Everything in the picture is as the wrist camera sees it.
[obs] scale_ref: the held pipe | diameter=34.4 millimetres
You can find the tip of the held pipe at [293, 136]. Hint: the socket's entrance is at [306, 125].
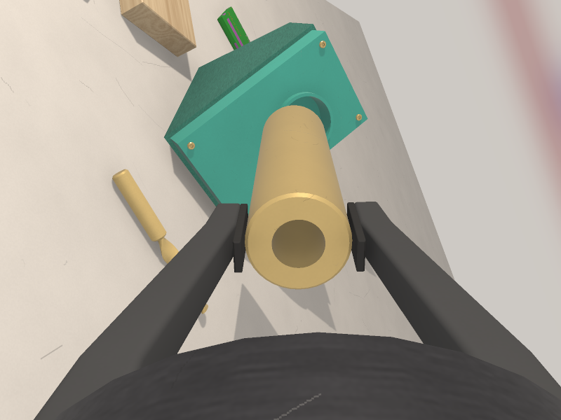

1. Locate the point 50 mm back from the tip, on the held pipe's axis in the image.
[295, 164]

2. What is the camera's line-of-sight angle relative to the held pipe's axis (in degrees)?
14.7 degrees

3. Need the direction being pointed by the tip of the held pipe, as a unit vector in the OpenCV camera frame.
[0.01, -0.38, 0.92]

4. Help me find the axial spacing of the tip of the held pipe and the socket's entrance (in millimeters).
31.1 mm

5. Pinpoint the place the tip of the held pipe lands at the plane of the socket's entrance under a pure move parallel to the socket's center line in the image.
[269, 125]

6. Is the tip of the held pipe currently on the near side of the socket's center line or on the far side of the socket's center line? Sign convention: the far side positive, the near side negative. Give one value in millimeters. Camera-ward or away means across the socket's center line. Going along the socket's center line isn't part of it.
-23.5

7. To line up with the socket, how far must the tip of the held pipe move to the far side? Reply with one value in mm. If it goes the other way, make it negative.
23.5

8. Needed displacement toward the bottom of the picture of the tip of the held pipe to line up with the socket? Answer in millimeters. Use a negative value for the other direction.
-8.7

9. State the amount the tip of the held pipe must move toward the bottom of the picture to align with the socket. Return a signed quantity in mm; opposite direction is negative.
-8.7

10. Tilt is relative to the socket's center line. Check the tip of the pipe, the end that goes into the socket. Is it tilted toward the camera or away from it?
Away from it

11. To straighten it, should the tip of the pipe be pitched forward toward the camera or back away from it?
The tip should be pitched forward toward the camera.

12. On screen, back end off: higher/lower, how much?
Lower, 12.5°
